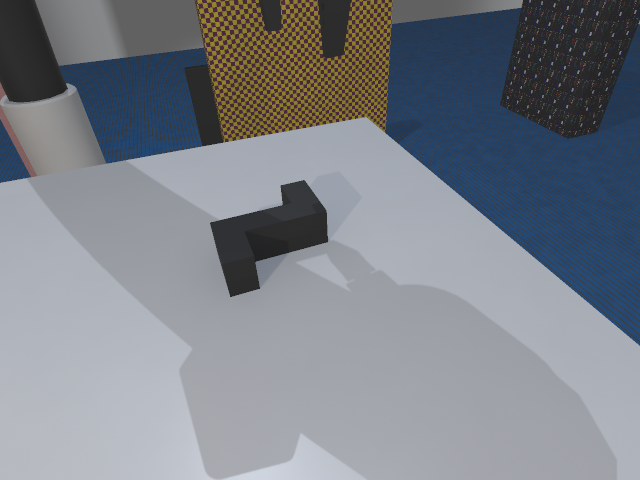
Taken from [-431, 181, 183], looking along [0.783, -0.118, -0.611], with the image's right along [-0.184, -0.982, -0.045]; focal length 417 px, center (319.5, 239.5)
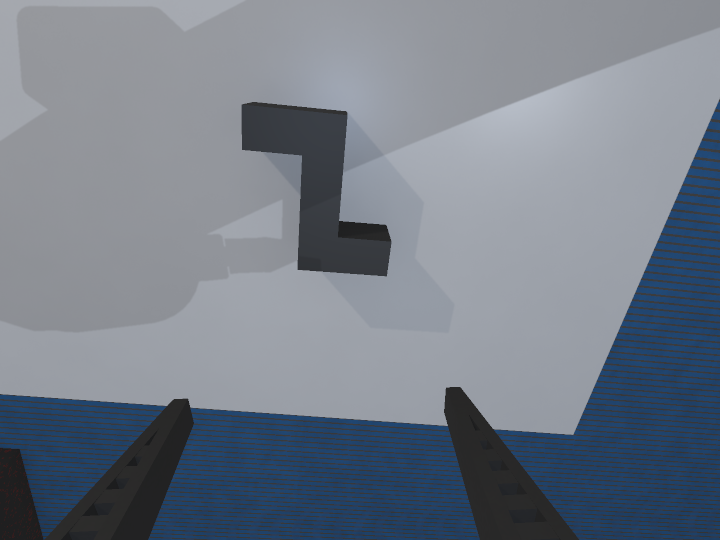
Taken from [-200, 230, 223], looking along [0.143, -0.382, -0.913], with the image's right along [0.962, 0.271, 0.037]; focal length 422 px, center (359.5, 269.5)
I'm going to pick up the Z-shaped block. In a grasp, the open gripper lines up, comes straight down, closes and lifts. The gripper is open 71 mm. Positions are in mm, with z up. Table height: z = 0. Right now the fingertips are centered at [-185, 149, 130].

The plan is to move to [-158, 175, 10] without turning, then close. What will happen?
A finger hits the Z-shaped block on the way in.

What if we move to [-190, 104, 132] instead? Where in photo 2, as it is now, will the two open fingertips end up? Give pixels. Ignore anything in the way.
[156, 520] and [382, 509]

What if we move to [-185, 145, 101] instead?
[217, 358] and [422, 350]

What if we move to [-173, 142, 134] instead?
[229, 444] and [480, 433]

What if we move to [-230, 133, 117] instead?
[47, 391] and [281, 381]

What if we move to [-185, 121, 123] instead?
[188, 459] and [410, 448]

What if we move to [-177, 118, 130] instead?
[206, 490] and [434, 479]

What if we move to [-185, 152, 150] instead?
[165, 459] and [467, 445]

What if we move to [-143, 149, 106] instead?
[337, 382] and [540, 374]
